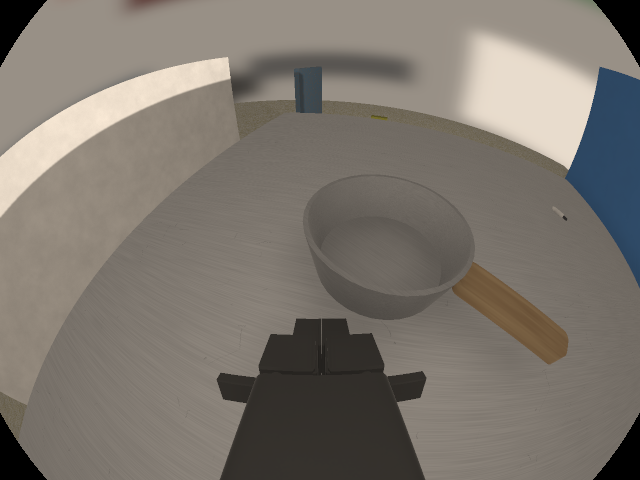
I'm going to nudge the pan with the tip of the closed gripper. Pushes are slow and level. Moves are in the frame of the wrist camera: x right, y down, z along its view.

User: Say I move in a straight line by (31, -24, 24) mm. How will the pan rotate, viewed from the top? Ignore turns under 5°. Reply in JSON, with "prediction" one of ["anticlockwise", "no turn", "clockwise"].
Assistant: {"prediction": "no turn"}

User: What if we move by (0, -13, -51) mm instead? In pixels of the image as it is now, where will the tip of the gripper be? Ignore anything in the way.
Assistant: (322, 353)

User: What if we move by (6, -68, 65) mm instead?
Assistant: (327, 226)

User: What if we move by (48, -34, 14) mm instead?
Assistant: (393, 274)
